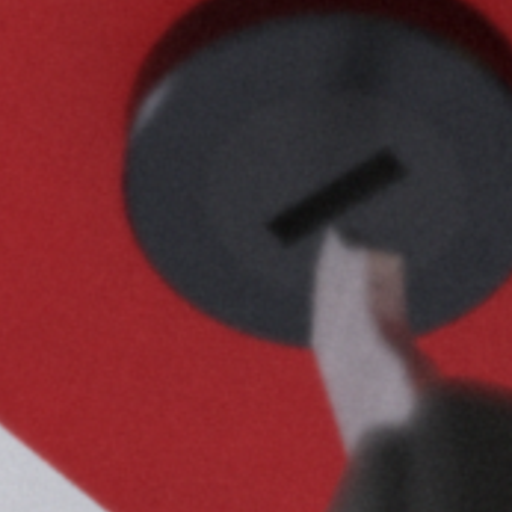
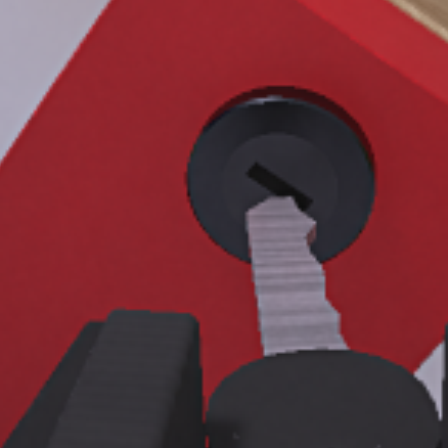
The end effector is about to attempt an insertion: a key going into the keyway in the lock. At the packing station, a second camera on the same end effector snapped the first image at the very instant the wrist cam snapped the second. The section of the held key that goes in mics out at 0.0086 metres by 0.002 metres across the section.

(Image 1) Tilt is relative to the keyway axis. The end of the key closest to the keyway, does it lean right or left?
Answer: It leans left.
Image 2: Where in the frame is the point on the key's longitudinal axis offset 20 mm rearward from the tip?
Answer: (298, 300)
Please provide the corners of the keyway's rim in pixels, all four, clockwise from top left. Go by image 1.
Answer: (261, 223), (387, 146), (411, 172), (286, 247)
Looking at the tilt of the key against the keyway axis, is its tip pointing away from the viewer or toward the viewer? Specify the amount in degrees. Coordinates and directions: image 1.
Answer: away, 7°
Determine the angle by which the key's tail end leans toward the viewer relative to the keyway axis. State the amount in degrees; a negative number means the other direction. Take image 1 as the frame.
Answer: 7
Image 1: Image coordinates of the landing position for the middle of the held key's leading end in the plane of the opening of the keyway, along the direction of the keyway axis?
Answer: (340, 189)
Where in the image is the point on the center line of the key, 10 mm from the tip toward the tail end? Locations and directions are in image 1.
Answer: (378, 354)
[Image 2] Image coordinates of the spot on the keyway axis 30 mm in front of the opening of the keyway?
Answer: (251, 300)
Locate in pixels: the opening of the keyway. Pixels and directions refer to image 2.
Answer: (279, 187)
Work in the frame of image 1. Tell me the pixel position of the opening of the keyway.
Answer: (335, 198)
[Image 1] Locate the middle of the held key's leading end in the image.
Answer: (341, 249)
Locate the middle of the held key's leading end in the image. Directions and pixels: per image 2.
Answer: (281, 204)
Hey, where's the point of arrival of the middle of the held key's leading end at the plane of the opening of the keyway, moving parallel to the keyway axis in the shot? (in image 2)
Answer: (284, 188)
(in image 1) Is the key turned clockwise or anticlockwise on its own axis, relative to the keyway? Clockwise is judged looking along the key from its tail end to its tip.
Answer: anticlockwise
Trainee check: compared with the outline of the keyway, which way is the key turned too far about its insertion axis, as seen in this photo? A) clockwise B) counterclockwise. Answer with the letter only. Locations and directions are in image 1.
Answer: B
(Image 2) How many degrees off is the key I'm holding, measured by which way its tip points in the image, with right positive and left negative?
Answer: -12°
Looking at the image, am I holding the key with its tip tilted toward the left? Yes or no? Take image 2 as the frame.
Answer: Yes
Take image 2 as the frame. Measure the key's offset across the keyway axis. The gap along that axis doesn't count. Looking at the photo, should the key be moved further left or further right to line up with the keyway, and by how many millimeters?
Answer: Further left, 1 mm
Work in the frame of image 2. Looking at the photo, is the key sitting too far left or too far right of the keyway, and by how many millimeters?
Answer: Too far right, 1 mm
